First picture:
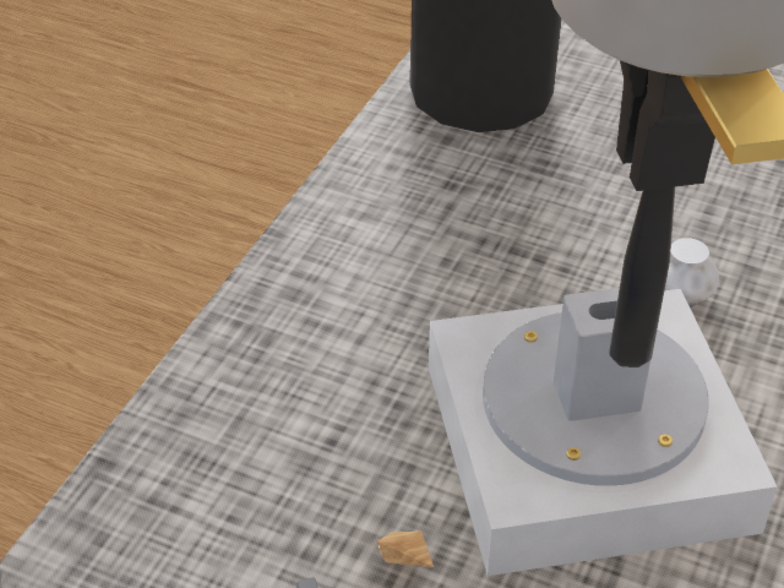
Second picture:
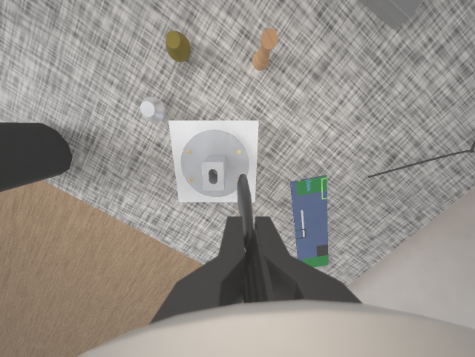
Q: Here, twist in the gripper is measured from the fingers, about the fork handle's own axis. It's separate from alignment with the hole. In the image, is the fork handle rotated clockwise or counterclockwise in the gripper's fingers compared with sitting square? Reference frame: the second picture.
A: clockwise

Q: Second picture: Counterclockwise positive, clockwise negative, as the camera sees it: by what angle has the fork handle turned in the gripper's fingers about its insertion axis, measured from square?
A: -16°

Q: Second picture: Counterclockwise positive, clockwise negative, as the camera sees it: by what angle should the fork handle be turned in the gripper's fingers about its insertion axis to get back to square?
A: 16°

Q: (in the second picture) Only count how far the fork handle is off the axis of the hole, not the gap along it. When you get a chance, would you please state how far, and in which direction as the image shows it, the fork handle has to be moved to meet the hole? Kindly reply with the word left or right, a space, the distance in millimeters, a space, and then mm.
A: left 28.3 mm

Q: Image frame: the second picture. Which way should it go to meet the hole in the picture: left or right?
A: Left

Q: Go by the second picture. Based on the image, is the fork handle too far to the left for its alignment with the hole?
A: No

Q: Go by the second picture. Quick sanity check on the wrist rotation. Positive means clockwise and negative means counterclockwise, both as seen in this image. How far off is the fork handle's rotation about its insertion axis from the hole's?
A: 16°

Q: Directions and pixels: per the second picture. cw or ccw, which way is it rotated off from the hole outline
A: cw

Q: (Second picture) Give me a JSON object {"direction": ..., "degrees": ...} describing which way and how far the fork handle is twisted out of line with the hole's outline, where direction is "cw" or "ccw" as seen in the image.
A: {"direction": "cw", "degrees": 16}
